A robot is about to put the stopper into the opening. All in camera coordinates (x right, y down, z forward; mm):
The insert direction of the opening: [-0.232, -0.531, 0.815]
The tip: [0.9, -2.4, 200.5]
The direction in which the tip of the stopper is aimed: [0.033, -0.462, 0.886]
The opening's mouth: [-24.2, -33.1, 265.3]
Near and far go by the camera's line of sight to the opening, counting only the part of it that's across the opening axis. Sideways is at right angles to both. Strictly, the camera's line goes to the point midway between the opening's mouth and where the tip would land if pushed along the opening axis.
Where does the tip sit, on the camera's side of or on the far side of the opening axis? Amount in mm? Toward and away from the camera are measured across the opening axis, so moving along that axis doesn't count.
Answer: Camera's side, 6.8 mm
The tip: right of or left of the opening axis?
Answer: Right
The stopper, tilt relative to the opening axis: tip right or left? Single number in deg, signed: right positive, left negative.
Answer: 13
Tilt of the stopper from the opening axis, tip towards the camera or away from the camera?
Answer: Away
